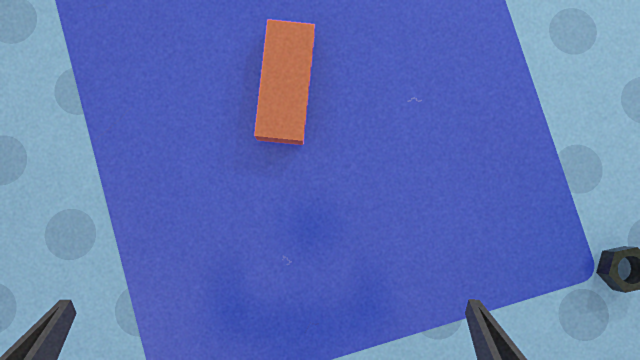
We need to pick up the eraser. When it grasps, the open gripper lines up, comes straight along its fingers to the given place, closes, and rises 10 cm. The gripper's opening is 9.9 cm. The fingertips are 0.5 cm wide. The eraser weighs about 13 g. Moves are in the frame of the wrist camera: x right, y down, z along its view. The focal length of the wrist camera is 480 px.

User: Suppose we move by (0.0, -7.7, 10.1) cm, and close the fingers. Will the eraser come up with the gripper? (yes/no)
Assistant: no
